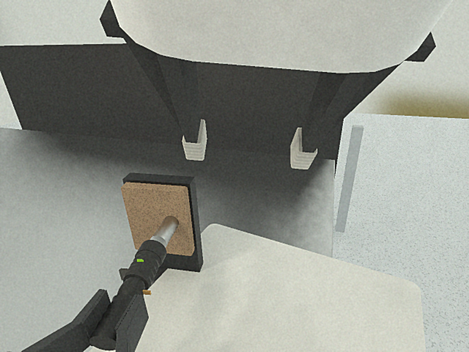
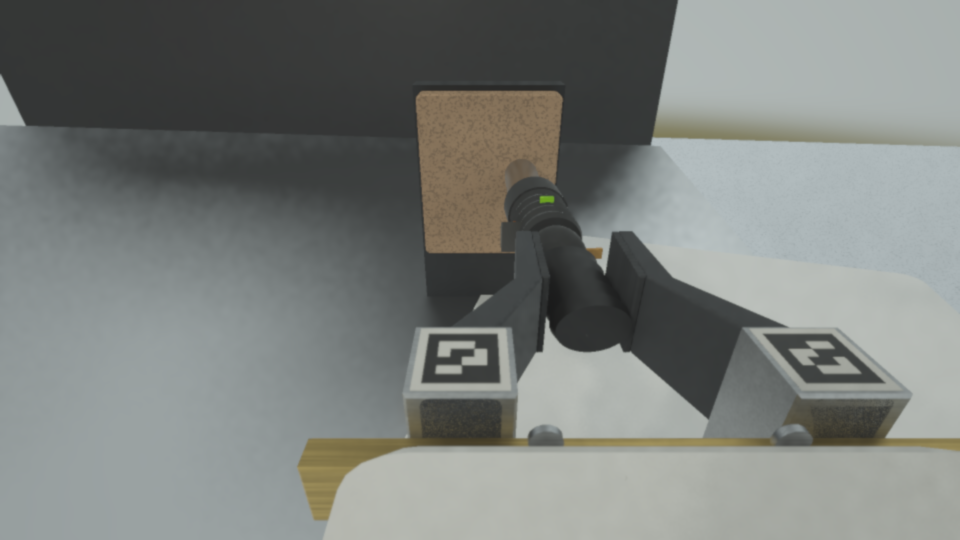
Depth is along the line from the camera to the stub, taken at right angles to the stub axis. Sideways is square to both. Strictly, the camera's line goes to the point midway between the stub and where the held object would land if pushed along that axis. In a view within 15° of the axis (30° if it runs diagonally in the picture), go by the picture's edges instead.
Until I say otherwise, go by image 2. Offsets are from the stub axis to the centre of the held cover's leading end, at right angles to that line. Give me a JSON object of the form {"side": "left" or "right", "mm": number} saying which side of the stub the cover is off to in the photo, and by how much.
{"side": "right", "mm": 1.6}
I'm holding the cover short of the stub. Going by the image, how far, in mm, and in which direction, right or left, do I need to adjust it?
1.6 mm, left
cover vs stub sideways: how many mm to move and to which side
1.6 mm, left
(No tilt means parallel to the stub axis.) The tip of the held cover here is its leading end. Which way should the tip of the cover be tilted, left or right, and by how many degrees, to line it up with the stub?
Right, 4 degrees
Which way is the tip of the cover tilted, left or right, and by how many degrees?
Left, 4 degrees
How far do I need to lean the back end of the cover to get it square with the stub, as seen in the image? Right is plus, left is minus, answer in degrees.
-4°
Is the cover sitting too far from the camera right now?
No
